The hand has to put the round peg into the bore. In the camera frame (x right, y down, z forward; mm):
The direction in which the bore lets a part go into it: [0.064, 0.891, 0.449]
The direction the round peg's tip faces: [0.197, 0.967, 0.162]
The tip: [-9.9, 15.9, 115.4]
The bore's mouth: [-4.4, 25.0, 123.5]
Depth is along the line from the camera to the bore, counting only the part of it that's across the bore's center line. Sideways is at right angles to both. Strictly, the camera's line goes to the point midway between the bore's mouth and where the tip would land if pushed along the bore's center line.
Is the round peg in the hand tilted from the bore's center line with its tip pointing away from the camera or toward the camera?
Toward
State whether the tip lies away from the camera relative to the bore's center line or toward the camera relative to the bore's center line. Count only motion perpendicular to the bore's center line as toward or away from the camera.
Toward
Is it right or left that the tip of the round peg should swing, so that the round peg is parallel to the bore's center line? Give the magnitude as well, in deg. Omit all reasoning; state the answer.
Left, 6°
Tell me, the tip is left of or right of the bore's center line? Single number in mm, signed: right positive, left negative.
-5.1
